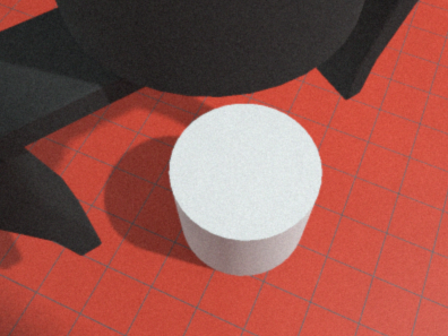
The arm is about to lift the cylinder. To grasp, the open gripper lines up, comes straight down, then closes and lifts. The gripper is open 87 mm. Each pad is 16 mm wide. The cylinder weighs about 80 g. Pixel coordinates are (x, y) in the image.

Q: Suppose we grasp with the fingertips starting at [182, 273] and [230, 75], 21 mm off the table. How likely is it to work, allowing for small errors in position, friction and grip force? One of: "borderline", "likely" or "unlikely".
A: borderline
